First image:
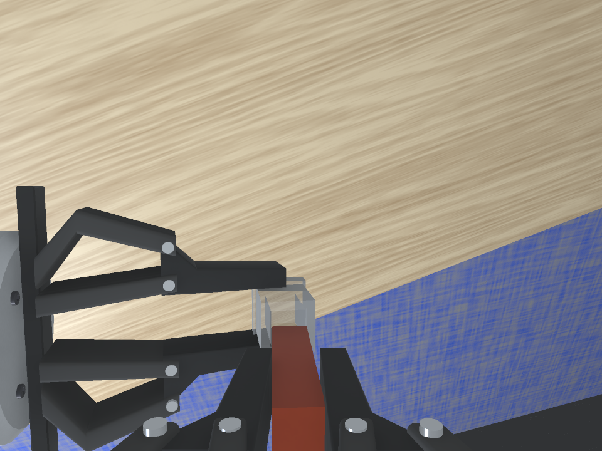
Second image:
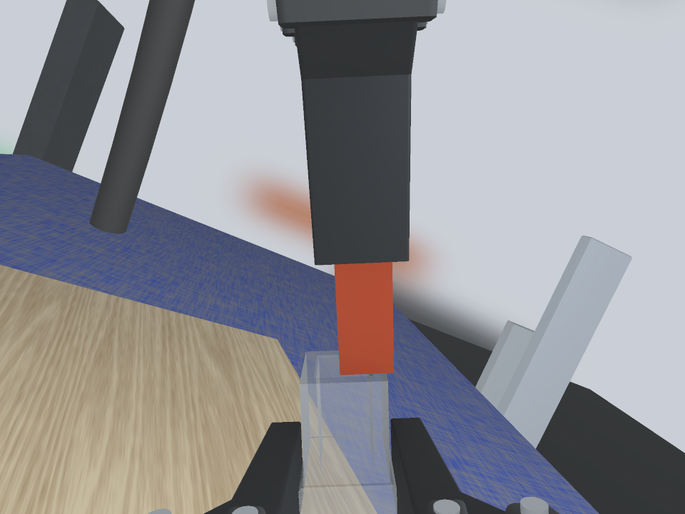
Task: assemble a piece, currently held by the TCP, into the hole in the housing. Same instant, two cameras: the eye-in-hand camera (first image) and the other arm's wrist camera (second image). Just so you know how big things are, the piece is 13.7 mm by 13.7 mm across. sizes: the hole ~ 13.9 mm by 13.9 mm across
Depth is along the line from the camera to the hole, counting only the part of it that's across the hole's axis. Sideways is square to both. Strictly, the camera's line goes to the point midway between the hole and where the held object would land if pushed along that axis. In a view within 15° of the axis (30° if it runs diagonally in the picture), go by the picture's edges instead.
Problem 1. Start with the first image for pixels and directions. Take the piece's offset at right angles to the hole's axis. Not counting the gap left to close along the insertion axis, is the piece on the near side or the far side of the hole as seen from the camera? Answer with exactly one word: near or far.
far
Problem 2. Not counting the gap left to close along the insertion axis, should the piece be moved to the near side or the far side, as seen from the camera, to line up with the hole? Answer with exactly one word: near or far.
near
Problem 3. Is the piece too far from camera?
Yes
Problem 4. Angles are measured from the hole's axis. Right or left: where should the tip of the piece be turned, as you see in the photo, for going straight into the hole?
left
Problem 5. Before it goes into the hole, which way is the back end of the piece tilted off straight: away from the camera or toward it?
The back end is tilted 3° toward the camera.
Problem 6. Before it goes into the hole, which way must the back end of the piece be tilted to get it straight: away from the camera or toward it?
The back end must be tilted 3° away from the camera.
